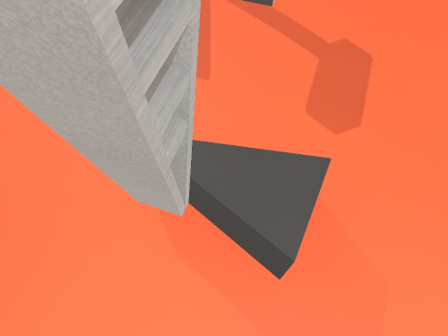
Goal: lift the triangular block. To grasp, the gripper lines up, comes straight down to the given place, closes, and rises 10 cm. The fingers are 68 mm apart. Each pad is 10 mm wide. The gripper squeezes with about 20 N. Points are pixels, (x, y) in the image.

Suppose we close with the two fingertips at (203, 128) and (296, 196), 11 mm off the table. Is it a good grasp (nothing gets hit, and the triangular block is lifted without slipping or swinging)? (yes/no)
no
